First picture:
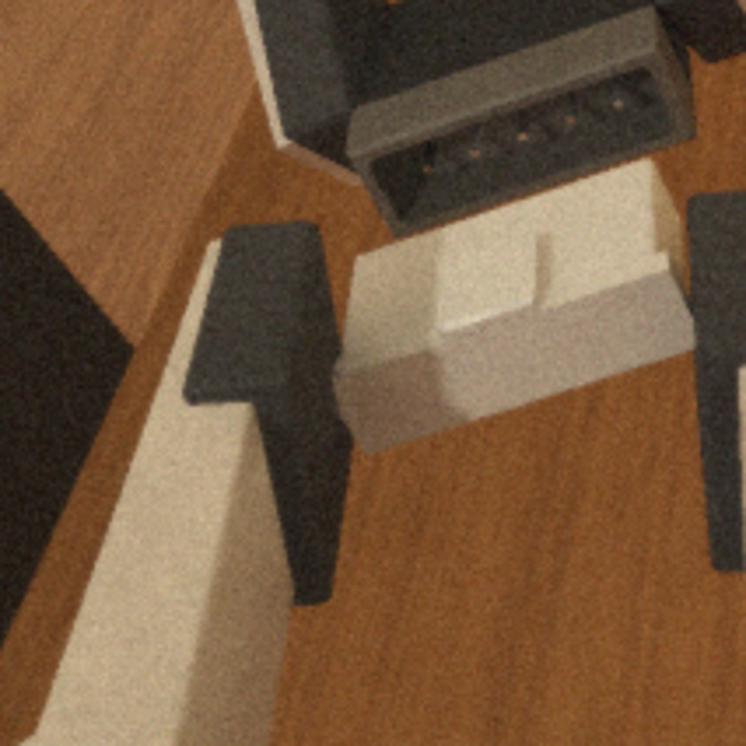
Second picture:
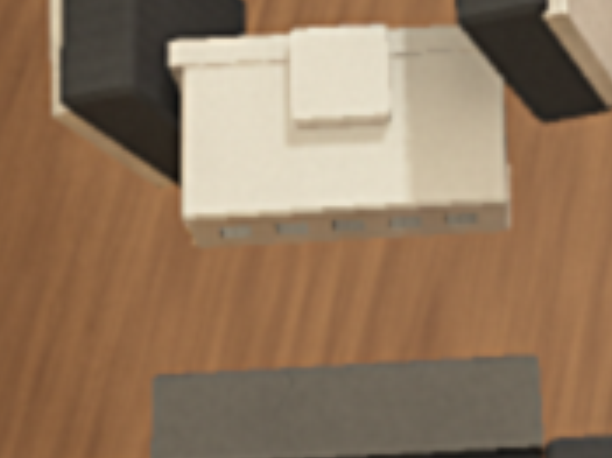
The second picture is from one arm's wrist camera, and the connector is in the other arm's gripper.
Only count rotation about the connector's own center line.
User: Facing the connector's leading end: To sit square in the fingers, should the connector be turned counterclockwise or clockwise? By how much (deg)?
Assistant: Counterclockwise, 17.9°

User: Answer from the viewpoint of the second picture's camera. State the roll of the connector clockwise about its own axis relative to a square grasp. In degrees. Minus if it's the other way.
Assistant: 17.9
